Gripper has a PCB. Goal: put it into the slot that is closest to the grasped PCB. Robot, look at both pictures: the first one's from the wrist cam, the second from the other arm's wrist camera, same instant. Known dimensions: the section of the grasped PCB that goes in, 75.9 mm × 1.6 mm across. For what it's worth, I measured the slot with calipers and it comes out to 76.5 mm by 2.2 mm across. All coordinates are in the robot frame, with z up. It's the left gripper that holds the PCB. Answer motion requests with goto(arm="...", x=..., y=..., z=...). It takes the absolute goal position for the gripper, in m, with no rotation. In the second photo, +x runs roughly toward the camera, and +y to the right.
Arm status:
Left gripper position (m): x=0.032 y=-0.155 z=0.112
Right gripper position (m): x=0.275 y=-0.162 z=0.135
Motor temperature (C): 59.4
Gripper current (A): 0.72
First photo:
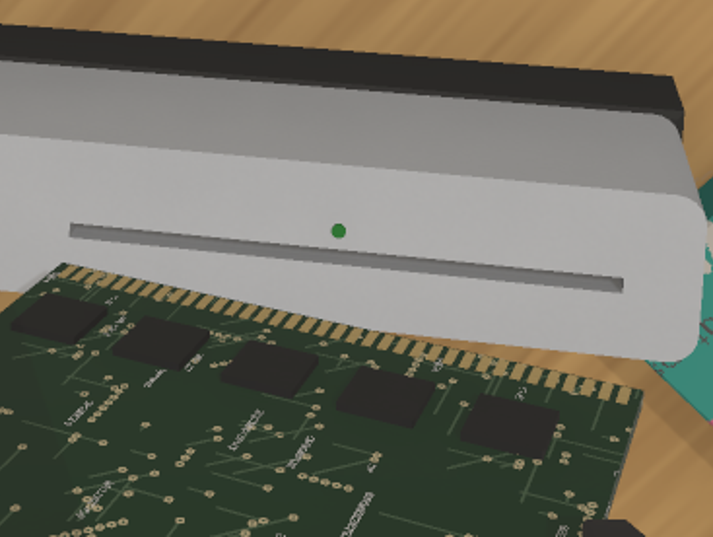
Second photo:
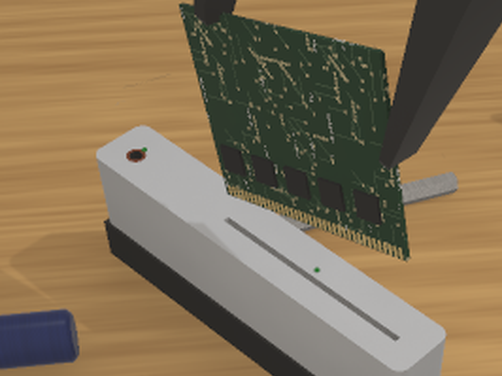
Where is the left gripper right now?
x=0.032 y=-0.155 z=0.112
